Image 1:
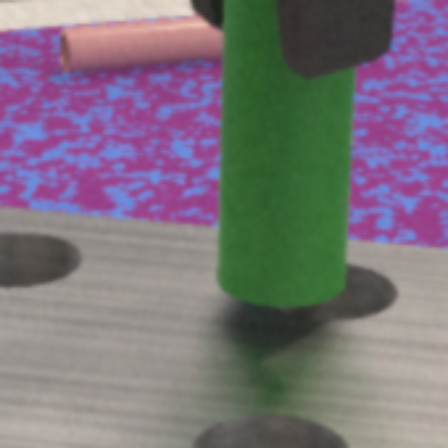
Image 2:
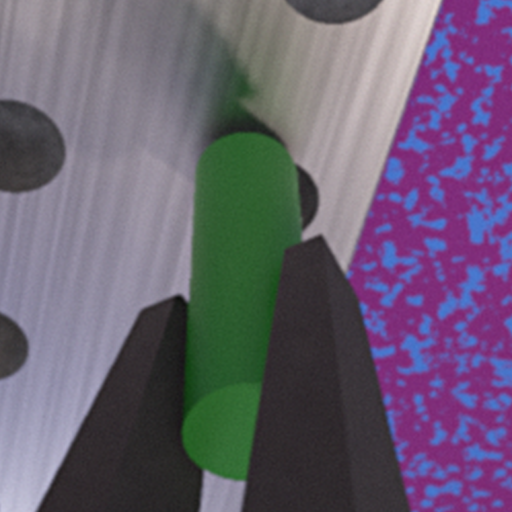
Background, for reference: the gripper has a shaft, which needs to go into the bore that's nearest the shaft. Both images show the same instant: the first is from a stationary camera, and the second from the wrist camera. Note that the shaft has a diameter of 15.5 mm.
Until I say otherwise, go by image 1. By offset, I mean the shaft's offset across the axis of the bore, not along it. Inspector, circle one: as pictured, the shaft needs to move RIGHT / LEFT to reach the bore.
Right
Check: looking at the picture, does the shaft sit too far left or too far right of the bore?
Too far left
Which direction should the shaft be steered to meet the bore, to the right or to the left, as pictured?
It should be steered to the right.
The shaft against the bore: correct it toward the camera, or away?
away
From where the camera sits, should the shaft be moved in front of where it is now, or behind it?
behind
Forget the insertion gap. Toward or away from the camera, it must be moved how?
Away from the camera
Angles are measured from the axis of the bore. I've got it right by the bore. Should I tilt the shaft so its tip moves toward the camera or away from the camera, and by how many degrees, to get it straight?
Tip away from the camera, 2°
